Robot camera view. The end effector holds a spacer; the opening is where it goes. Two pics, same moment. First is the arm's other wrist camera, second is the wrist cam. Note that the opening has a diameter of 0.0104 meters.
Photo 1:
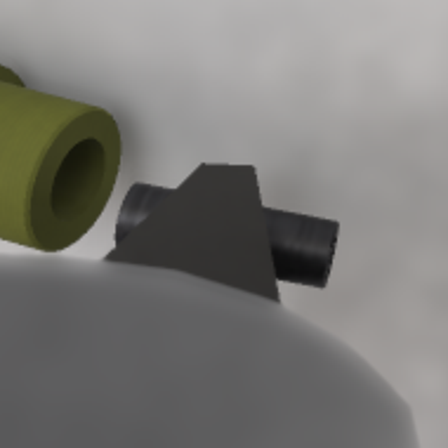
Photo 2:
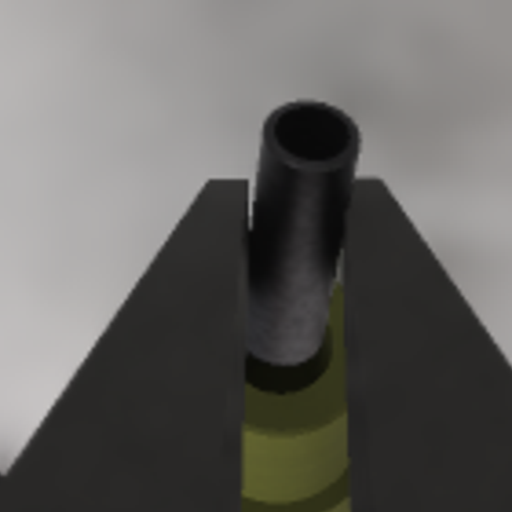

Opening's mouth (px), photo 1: [79, 179]
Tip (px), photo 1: [129, 215]
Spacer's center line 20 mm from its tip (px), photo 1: [298, 248]
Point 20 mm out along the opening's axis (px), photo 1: [233, 221]
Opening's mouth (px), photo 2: [280, 342]
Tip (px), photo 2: [281, 326]
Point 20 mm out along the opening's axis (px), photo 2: [285, 224]
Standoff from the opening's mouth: 8.5 mm
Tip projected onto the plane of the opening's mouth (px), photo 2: [279, 372]
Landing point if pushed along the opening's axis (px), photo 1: [63, 197]

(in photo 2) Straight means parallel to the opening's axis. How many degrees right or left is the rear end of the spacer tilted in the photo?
4.2° right.

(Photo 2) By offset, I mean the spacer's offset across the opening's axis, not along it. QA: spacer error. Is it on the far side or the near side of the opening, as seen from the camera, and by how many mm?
Near side, 3.0 mm

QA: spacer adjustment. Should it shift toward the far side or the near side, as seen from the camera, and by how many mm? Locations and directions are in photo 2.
Far side, 3.0 mm

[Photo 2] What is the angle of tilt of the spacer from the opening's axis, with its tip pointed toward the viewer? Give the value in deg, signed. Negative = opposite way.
8.4

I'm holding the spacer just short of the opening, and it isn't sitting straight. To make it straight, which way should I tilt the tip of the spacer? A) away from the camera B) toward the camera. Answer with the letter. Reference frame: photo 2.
A

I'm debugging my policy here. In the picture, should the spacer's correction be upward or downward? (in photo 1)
Upward

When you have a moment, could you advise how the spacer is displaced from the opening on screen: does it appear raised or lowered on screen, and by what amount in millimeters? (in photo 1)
Lowered, 2.5 mm
